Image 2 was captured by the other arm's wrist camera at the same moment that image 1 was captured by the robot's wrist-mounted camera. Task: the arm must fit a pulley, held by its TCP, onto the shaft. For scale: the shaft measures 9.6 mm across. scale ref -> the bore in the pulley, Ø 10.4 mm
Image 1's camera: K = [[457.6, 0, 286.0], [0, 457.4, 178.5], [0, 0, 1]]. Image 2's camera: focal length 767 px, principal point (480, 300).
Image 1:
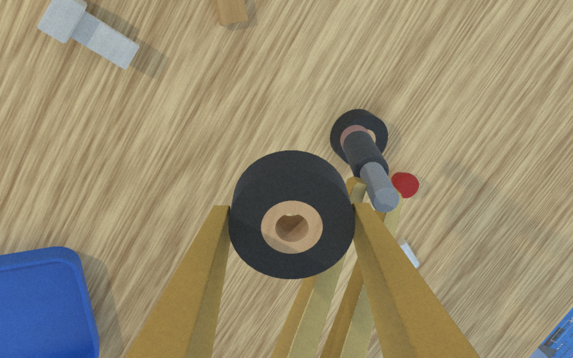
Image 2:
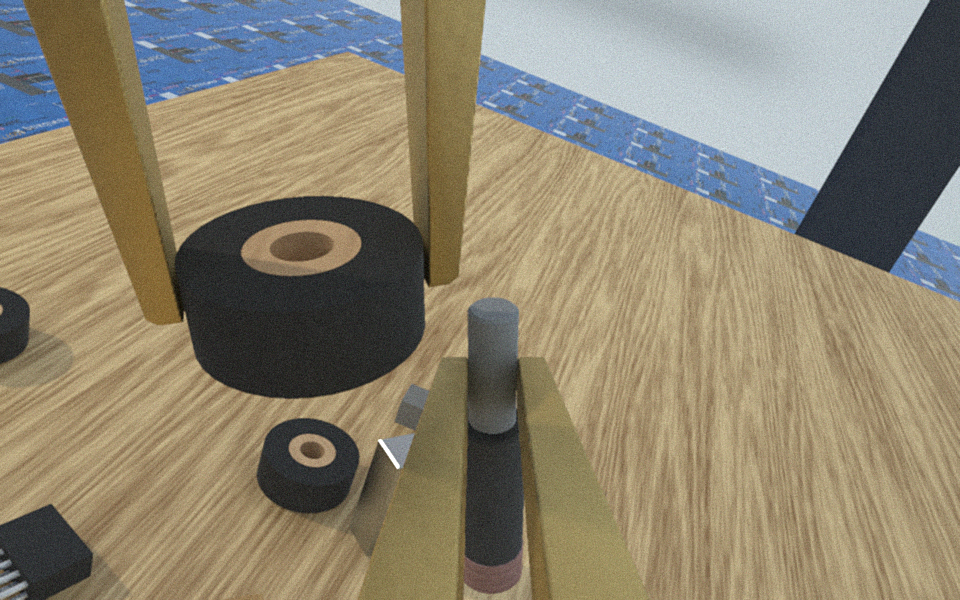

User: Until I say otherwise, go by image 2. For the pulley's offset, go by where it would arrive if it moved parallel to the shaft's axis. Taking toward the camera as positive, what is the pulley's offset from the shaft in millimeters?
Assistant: 5 mm
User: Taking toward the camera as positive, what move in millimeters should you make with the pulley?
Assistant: -5 mm
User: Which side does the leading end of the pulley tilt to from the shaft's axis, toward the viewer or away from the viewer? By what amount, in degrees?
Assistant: Away, 2°
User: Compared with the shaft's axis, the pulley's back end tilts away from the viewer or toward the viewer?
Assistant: Toward
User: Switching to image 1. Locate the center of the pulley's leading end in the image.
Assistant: (290, 202)
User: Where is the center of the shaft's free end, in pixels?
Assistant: (385, 201)
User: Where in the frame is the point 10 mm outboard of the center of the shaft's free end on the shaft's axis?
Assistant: (392, 214)
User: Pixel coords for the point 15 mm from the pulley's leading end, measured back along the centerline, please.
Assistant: (291, 225)
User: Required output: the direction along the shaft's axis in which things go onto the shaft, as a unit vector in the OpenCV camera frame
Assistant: [-0.01, -0.39, 0.92]
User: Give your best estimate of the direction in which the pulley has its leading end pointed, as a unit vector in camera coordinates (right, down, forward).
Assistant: [-0.02, -0.43, 0.90]
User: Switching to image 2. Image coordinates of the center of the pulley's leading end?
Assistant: (312, 329)
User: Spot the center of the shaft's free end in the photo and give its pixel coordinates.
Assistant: (493, 308)
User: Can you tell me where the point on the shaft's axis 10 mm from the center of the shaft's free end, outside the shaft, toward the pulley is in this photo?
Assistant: (493, 260)
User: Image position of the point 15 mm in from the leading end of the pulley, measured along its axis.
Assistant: (303, 254)
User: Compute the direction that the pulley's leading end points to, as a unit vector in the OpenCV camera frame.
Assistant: [-0.01, 0.85, 0.53]
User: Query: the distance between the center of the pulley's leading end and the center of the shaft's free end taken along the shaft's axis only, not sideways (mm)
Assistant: 1 mm
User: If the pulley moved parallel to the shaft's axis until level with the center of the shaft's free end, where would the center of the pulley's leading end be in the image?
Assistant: (313, 334)
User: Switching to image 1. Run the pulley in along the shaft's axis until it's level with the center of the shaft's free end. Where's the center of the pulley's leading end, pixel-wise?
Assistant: (290, 201)
